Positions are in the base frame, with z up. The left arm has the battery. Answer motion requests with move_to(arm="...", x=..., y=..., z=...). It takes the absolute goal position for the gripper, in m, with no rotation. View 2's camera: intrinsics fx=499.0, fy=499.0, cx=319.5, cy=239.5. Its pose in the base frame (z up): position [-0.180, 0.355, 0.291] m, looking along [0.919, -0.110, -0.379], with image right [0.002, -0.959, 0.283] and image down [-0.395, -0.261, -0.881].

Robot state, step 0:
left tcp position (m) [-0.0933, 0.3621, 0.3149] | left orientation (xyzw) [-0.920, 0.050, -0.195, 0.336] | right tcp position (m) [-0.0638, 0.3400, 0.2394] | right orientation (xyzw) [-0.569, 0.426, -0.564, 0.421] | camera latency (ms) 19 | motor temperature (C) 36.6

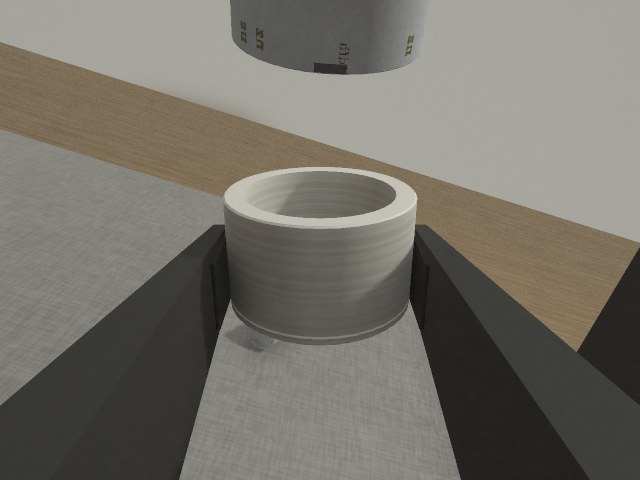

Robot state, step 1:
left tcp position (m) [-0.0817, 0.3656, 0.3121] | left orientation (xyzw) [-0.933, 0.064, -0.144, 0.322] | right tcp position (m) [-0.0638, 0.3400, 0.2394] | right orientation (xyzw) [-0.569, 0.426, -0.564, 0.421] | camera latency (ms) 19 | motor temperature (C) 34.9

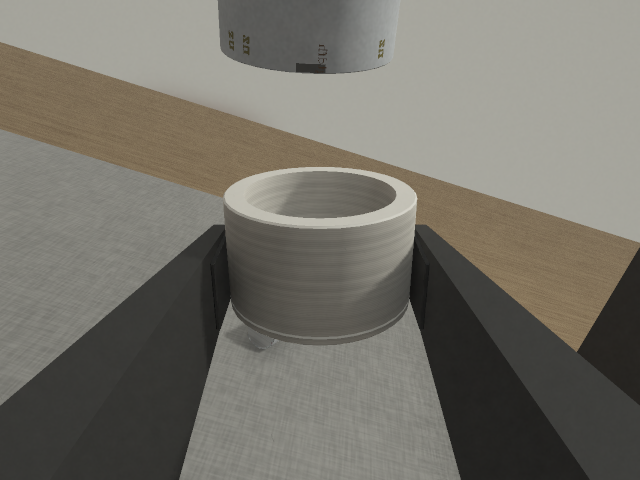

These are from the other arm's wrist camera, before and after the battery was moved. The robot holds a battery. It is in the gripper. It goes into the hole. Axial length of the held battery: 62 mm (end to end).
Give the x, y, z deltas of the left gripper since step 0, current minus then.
[0.0116, 0.0035, -0.0028]

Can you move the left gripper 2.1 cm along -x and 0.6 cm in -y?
move_to(arm="left", x=-0.1027, y=0.3596, z=0.3121)

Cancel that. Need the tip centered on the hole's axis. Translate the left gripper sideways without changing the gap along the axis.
move_to(arm="left", x=-0.0749, y=0.3633, z=0.3128)
